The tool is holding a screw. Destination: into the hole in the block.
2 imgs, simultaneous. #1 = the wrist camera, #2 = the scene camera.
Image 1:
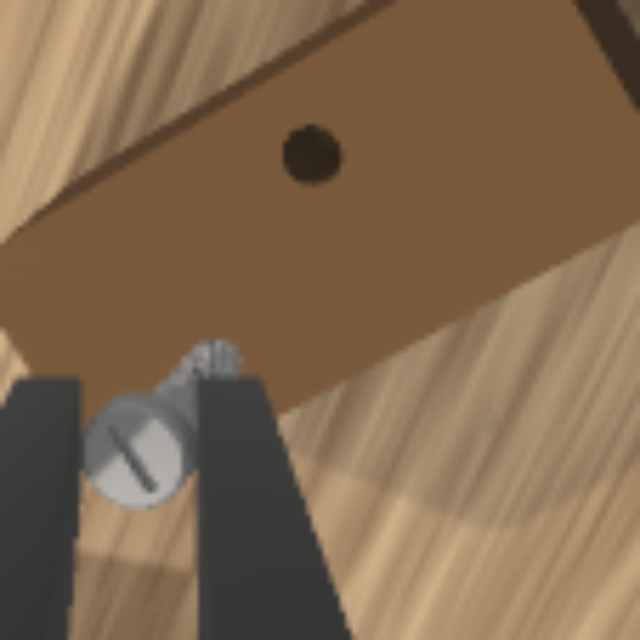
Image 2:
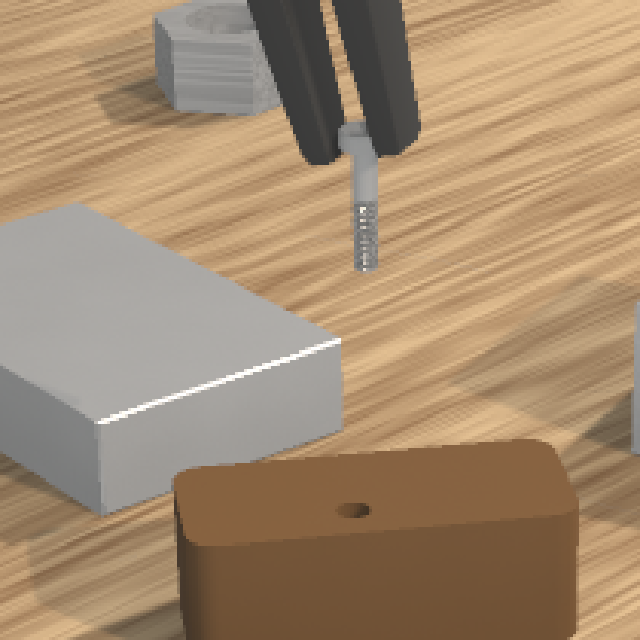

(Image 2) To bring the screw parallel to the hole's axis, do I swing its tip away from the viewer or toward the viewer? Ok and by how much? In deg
Toward, 2.4°
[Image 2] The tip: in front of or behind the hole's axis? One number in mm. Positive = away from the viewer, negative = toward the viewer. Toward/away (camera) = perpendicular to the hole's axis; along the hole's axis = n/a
6.1
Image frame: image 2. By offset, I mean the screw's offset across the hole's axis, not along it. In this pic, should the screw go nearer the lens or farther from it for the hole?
Nearer
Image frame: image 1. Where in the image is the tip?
(216, 362)
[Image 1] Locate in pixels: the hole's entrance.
(312, 155)
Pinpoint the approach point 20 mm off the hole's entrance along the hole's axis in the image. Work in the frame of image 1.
(266, 213)
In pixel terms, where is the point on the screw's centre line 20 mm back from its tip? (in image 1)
(143, 446)
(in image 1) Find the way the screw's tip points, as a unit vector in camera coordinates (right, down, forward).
[0.24, -0.33, 0.91]
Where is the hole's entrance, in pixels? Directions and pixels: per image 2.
(353, 510)
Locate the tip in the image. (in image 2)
(366, 267)
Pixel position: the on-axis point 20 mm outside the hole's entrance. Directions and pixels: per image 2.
(350, 394)
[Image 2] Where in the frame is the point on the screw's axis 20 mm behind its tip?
(364, 144)
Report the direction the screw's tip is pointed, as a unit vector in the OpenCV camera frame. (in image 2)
[0.02, 0.83, 0.55]
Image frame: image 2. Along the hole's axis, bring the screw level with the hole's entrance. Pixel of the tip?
(370, 491)
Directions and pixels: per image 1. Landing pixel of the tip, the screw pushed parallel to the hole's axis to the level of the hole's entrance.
(311, 228)
